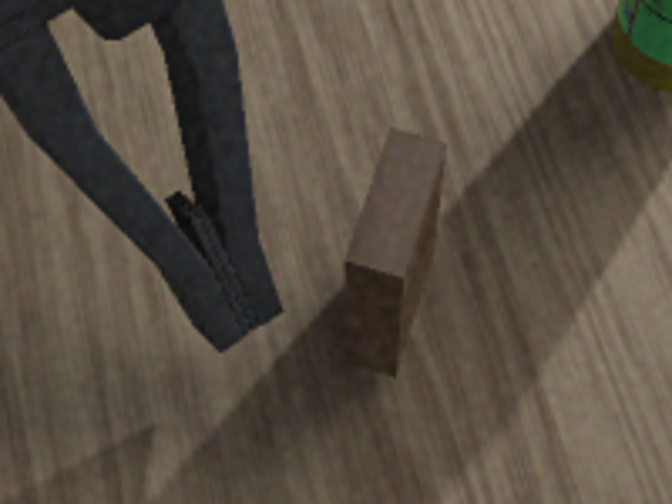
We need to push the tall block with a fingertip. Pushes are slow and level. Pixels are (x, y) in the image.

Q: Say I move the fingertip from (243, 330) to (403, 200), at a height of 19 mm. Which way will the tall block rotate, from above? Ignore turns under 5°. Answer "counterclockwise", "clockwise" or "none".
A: clockwise
